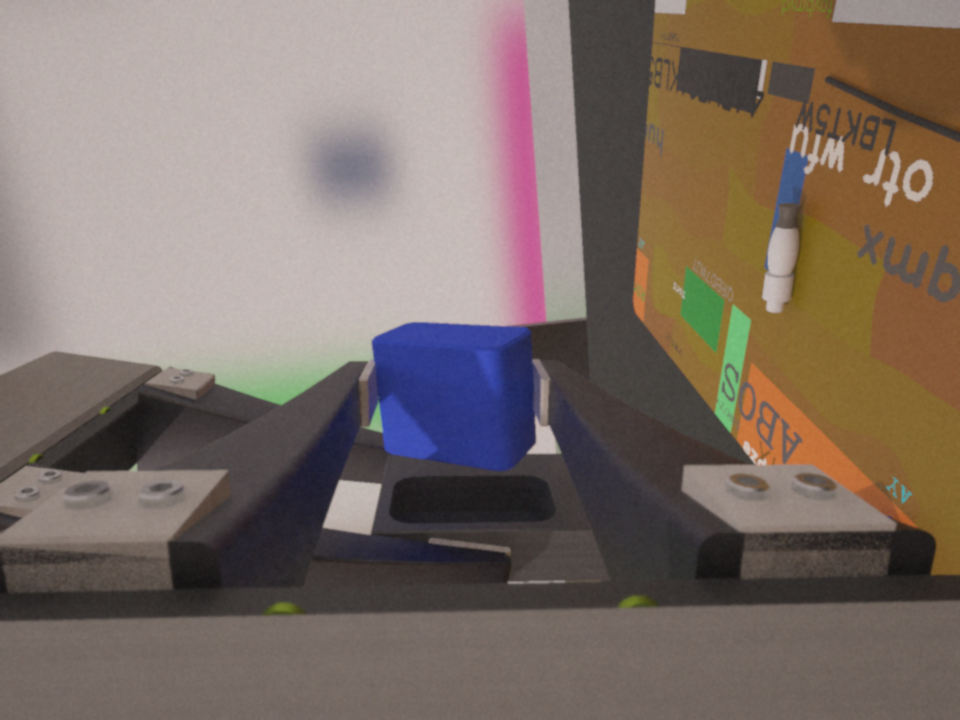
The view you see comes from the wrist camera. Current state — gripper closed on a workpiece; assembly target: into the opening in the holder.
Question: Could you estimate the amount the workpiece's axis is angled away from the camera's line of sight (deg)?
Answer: 65.7 degrees
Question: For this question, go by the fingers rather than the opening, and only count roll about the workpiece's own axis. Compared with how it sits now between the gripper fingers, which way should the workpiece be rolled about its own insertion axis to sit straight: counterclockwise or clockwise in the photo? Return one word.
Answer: counterclockwise
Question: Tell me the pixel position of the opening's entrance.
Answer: [472, 497]
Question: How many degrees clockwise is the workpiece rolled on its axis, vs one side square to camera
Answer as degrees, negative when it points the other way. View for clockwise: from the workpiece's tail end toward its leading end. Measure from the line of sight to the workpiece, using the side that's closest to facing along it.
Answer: 30.8
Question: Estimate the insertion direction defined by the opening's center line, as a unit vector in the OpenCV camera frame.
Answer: [-0.01, 0.96, 0.30]
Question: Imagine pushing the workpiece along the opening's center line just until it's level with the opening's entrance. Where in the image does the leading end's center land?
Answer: [460, 487]
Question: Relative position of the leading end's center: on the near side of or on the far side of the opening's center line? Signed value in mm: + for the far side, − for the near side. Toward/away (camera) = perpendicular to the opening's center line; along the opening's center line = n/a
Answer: 6.1
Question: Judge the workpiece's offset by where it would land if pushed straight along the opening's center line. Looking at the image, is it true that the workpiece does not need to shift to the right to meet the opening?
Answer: No
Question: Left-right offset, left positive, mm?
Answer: 3.6 mm
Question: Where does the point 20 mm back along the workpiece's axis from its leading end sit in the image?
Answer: [454, 382]
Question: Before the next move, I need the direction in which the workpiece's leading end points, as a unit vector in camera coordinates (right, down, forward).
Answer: [0.07, 0.95, 0.30]
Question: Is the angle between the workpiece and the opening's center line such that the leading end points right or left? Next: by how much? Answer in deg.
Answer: Right, 4.8 degrees
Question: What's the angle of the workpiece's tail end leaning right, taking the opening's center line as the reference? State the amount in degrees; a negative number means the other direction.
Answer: -4.8
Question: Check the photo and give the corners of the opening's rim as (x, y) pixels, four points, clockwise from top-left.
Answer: [395, 476], [545, 475], [560, 521], [386, 524]
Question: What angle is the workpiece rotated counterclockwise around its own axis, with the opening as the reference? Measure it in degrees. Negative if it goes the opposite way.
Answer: -29.6
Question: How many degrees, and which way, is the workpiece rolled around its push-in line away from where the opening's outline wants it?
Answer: 29.6° clockwise.
